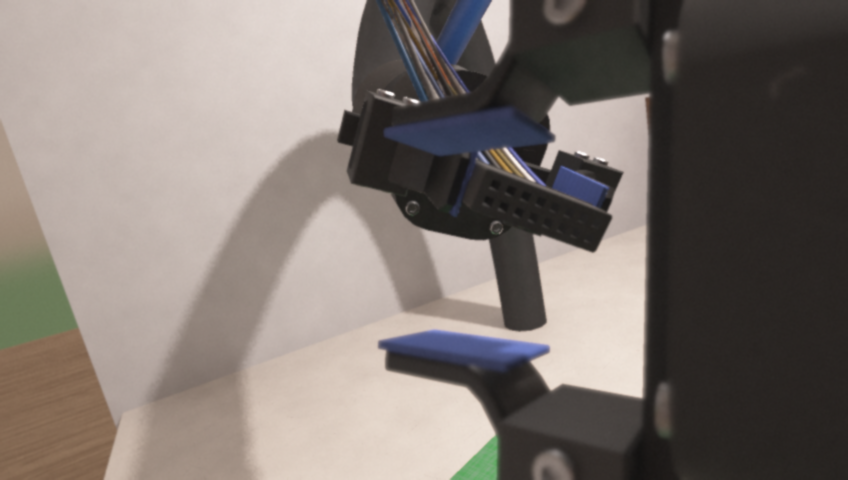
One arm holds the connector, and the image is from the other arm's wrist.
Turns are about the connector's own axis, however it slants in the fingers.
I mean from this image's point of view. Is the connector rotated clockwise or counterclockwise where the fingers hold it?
clockwise
